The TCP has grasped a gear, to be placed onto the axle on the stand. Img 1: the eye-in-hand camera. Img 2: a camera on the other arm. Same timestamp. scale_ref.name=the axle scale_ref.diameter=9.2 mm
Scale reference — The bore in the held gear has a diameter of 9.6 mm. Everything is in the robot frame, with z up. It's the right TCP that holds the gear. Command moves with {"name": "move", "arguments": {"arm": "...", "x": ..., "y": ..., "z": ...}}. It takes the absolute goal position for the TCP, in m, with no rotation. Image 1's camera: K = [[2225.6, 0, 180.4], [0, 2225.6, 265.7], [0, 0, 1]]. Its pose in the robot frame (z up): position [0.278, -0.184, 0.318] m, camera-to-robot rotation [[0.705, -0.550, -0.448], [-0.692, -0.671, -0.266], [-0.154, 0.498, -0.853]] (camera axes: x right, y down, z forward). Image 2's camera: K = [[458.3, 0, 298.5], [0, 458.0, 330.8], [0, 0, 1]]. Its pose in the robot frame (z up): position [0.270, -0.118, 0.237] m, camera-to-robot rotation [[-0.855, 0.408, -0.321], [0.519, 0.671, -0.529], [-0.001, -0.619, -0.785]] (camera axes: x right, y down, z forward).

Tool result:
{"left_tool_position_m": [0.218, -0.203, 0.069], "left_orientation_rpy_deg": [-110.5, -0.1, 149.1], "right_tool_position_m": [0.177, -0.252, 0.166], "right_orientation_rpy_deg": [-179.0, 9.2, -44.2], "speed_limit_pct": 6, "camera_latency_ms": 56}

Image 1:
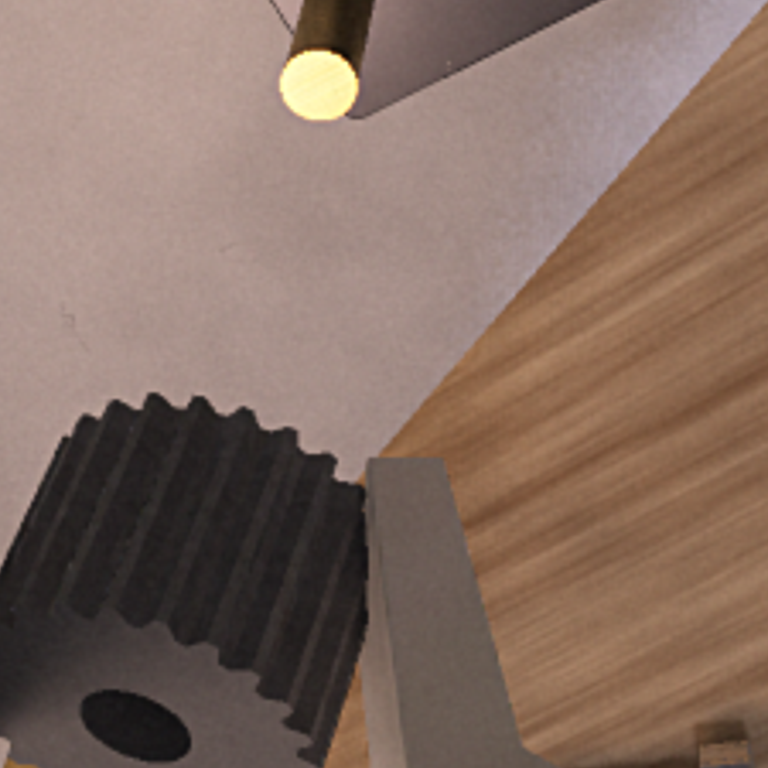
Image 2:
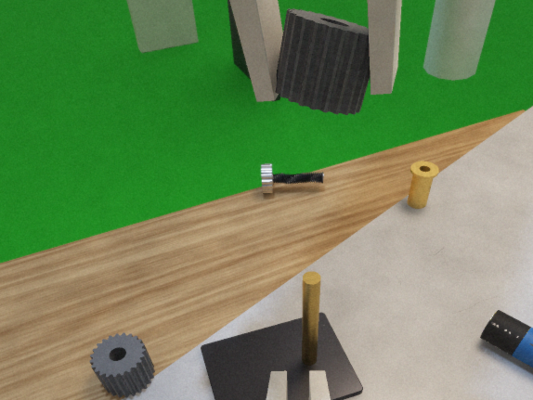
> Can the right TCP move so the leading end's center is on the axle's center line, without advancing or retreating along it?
{"name": "move", "arguments": {"arm": "right", "x": 0.178, "y": -0.251, "z": 0.166}}
